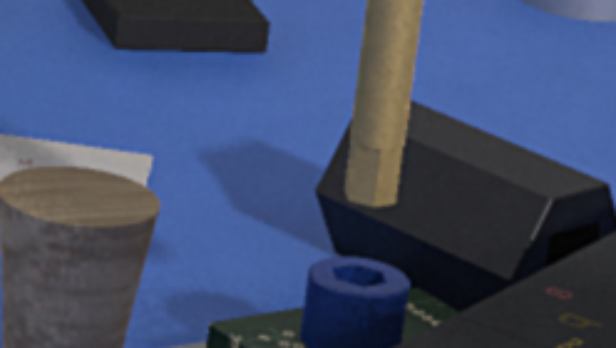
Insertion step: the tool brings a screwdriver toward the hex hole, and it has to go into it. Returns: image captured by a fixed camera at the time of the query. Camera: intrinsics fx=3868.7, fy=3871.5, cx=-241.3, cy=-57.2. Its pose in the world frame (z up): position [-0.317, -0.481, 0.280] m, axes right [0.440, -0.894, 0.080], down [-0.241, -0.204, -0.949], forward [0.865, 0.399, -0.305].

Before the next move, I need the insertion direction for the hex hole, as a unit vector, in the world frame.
[0.00, 0.00, -1.00]
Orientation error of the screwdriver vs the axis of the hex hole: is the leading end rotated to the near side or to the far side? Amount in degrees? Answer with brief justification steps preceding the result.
If it were straight, the screwdriver would be seen about 69° from end-on
It's seen about 69° from end-on
Its top leans 69 - 69 = 0°
Final answer: 0 degrees
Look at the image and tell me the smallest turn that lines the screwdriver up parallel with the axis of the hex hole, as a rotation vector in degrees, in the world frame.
[0, 1, 0]
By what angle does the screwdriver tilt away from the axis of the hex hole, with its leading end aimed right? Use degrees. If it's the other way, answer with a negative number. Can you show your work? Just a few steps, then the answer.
Leading end at (369, 199)
20 mm back along its center line: (384, 79)
If it were straight, that would be at (386, 79)
The difference has a component of 1.1 px left
At about 6.56 px/mm, that's 1.1 / 6.56 = 0.2 mm
Its top leans asin(0.2 / 20) = 1° that way, so its leading end points right
Final answer: 1
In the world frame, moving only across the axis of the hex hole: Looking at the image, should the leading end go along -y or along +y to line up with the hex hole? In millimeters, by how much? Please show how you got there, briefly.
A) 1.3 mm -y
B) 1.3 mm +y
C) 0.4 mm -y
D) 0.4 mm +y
Move right ≈ 0.1 mm, along [0.26, -0.97, 0.00]
Move to the far side ≈ -4.5 mm, along [0.97, 0.26, 0.00]
y: 0.1 × -0.97 + -4.5 × 0.26 = -1.3 mm
Final answer: A
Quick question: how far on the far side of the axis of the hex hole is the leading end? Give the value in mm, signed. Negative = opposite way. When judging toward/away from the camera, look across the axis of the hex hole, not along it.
4.5
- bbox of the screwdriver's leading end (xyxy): [347, 191, 391, 208]
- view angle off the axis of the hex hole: 68 degrees
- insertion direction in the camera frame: [-0.08, 0.95, 0.31]
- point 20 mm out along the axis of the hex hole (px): (375, 155)
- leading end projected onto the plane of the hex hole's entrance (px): (360, 264)
